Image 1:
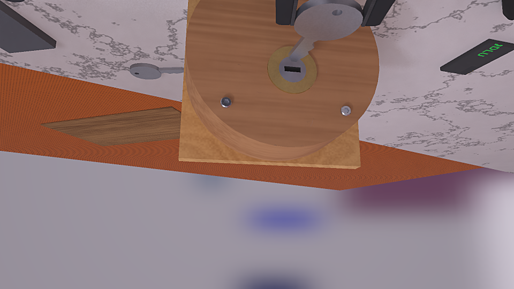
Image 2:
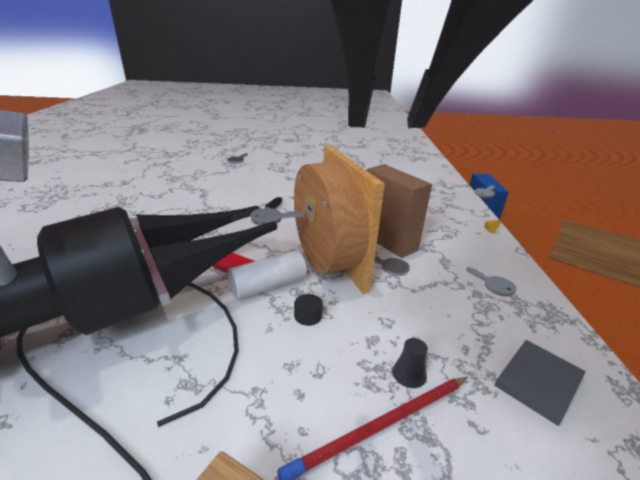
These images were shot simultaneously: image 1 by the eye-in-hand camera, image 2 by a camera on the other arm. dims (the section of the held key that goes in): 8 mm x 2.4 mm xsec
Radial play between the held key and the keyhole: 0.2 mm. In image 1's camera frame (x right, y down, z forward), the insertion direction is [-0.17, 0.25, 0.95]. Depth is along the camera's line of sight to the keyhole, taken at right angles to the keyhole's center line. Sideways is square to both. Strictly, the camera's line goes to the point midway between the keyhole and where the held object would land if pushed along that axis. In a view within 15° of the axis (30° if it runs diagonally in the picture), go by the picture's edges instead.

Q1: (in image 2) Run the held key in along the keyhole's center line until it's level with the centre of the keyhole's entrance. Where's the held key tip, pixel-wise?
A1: [309, 212]
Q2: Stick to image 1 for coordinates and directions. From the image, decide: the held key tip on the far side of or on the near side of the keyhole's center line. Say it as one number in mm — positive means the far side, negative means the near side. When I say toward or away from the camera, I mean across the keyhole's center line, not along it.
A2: +3
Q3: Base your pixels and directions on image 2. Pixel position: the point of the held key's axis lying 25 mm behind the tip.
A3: [279, 215]
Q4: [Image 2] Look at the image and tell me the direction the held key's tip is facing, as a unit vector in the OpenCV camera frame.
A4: [0.96, -0.11, 0.26]
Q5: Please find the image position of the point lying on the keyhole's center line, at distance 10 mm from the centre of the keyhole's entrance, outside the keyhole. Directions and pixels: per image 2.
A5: [299, 210]
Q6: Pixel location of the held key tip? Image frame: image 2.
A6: [306, 212]
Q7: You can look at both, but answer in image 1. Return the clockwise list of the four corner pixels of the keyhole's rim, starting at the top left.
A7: [284, 66], [300, 67], [300, 72], [284, 71]
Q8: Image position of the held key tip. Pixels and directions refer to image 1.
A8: [293, 59]
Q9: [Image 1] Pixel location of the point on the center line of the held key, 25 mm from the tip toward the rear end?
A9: [315, 34]
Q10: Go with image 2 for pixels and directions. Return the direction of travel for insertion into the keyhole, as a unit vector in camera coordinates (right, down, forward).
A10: [0.92, -0.17, 0.35]
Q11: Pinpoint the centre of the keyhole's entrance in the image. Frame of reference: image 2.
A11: [309, 208]
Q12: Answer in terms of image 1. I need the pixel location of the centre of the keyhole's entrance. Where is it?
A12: [292, 69]
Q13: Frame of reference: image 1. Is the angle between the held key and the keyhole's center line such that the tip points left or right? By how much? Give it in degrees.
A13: 5.9 degrees left
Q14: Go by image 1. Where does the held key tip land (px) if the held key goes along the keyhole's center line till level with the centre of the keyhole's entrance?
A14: [292, 62]
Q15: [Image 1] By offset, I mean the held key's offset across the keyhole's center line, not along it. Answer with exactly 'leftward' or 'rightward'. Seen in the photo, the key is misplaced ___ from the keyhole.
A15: leftward
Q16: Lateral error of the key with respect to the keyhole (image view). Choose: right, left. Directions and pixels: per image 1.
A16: Left
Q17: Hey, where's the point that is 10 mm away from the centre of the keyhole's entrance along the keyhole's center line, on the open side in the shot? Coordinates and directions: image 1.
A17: [298, 60]
